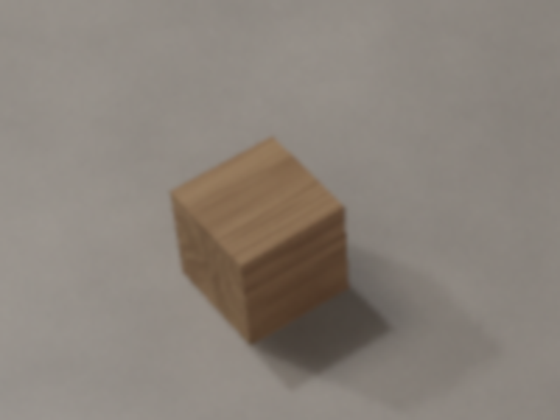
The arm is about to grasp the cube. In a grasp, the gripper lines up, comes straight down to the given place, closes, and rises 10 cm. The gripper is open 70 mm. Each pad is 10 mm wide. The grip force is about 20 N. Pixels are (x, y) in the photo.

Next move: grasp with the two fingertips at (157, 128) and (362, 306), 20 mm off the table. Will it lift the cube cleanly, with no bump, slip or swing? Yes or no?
Yes
